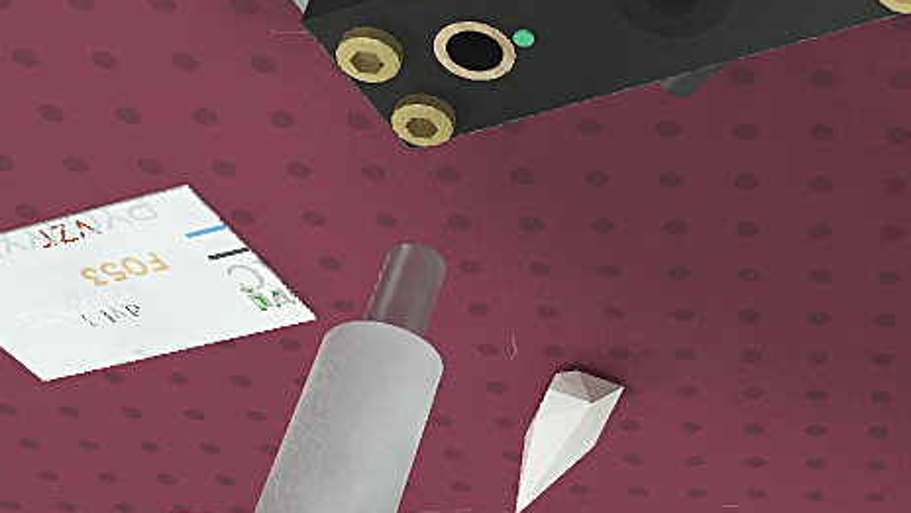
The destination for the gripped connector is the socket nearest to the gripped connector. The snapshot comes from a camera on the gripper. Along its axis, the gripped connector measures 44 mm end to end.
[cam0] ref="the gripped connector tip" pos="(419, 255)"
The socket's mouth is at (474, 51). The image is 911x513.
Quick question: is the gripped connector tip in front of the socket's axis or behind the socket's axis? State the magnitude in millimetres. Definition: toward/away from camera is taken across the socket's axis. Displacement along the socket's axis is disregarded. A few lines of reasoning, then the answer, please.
Tip at (419, 255), socket at (474, 51)
Gap along the axis ≈ 23.5 mm
Pushed straight in, it lands at (469, 74)
Its miss has a component of 24.0 px away from the viewer
Scale that way ≈ 6.74 px/mm
Offset = 24.0 / 6.74 = 3.6 mm
Answer: behind, 3.6 mm
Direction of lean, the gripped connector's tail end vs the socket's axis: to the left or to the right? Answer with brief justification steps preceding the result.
Tip at (419, 255)
20 mm back along its center line: (349, 449)
If it were straight, that would be at (366, 449)
The difference has a component of 16.2 px to the left
At about 12.48 px/mm, that's 16.2 / 12.48 = 1.3 mm
Its tail end leans asin(1.3 / 20) = 4° that way, so its tip points to the right
Answer: left
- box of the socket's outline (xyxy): [445, 30, 503, 71]
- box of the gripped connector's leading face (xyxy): [399, 242, 440, 268]
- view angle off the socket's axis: 46 deg
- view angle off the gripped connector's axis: 56 deg
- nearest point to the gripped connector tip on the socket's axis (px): (424, 232)
